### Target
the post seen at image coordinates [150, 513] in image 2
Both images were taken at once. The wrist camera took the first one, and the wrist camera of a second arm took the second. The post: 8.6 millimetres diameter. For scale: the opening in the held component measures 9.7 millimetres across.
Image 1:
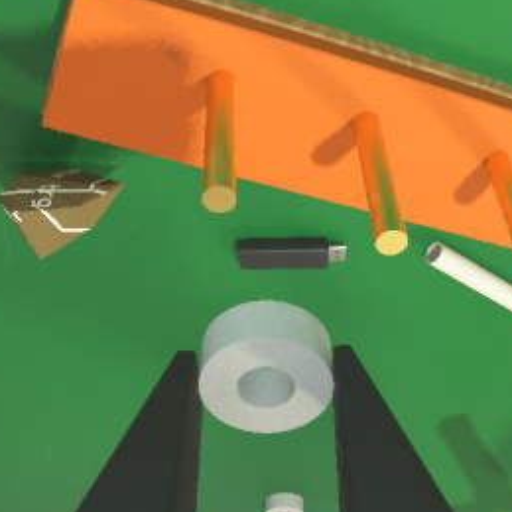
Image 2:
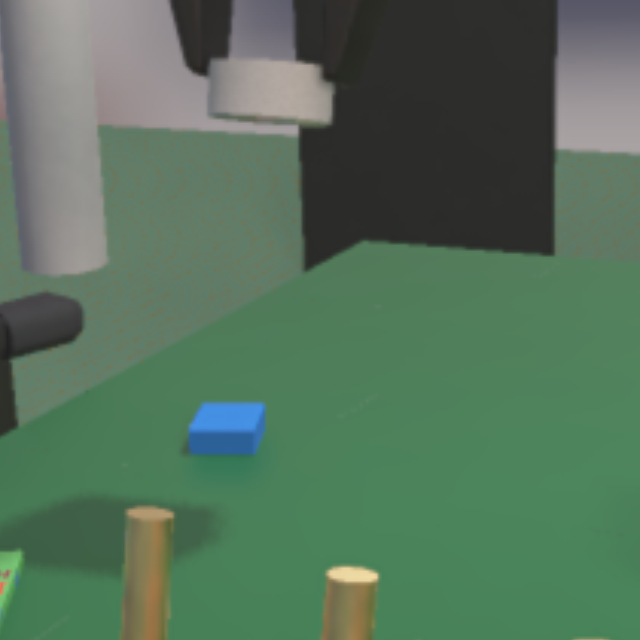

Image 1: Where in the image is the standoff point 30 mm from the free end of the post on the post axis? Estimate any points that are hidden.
[217, 282]
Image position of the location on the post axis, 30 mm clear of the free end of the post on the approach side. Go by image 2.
[158, 350]
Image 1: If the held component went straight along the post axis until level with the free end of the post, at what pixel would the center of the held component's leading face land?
[257, 125]
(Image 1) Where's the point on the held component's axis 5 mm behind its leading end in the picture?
[266, 368]
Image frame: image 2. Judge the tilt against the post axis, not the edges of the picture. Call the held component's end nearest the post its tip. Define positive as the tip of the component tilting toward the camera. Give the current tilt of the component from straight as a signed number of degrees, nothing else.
5
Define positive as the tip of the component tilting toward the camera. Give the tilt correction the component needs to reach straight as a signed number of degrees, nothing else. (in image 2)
-5
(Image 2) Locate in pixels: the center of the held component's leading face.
[268, 120]
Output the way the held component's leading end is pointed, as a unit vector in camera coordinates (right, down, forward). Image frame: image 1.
[0.01, -0.52, 0.85]
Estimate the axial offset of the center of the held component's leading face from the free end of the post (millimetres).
70.4
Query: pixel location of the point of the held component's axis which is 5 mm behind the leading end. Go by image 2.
[270, 92]
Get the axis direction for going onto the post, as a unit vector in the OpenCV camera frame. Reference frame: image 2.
[-0.07, 0.96, 0.25]
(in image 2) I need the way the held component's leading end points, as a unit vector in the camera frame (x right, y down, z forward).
[-0.07, 0.98, 0.16]
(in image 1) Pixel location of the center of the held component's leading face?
[266, 348]
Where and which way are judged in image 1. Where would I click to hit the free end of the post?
[219, 199]
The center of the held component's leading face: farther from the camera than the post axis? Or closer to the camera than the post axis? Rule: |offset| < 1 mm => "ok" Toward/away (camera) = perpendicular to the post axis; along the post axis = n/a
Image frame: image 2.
Farther
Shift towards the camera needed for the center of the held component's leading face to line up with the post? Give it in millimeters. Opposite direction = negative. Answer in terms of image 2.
+16.3
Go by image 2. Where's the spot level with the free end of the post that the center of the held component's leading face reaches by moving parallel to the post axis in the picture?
[245, 496]
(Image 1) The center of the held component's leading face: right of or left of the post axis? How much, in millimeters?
9.3 mm right
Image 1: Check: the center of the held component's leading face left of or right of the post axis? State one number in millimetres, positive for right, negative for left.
+9.3
